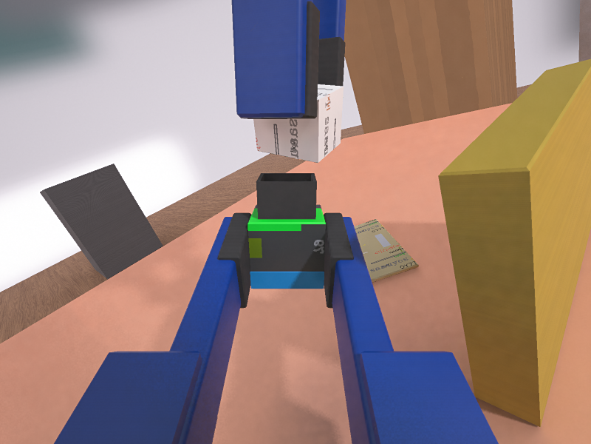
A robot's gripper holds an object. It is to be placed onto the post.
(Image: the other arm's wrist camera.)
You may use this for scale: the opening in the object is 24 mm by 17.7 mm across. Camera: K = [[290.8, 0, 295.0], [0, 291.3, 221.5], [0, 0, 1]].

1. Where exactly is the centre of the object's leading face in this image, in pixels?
(299, 147)

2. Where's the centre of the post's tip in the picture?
(287, 177)

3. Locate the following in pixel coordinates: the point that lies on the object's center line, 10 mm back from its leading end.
(298, 121)

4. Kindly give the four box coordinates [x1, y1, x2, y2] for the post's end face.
[256, 172, 316, 181]

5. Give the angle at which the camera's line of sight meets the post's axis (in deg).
77.8°

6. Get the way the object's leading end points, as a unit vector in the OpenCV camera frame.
[0.04, 0.81, 0.59]

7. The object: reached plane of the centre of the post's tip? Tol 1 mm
no

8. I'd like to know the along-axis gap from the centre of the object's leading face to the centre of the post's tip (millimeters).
10.7 mm

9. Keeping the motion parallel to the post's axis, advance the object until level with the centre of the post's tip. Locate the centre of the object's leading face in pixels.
(299, 174)

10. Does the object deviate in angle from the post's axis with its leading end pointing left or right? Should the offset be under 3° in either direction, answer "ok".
ok

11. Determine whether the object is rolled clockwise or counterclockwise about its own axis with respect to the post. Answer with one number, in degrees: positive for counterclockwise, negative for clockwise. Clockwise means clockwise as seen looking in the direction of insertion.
-29.9

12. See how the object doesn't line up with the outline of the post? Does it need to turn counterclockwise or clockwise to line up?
counterclockwise

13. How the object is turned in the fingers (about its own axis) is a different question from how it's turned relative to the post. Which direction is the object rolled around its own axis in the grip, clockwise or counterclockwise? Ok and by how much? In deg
clockwise, 6.6°

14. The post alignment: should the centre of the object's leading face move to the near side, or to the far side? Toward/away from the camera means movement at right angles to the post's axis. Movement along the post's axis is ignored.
near side

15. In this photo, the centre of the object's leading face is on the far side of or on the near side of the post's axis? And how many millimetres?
far side, 4.6 mm

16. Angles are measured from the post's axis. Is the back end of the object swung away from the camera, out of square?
No
